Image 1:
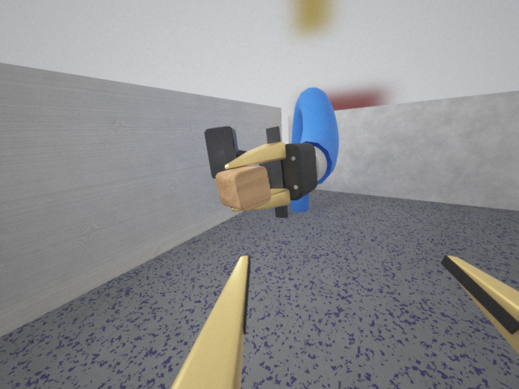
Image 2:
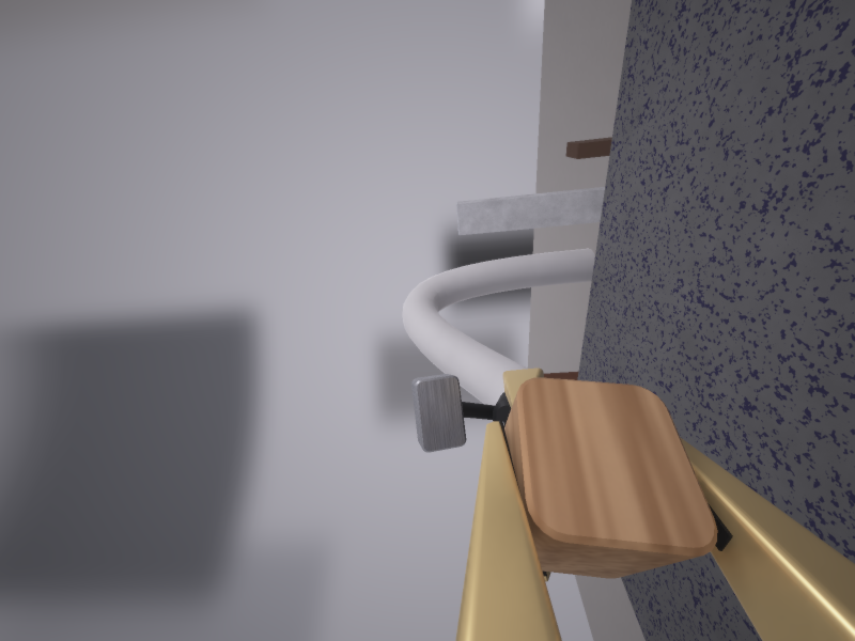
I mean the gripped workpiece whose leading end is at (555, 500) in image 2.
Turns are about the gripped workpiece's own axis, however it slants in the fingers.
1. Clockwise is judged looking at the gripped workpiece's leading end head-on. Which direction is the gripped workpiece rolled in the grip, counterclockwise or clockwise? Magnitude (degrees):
5° counterclockwise

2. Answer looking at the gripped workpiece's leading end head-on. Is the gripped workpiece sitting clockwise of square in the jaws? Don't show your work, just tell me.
No

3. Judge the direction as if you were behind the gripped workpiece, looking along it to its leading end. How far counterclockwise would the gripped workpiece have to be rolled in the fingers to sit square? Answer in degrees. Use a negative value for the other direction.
5

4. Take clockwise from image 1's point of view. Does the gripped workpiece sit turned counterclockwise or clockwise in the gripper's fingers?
Counterclockwise
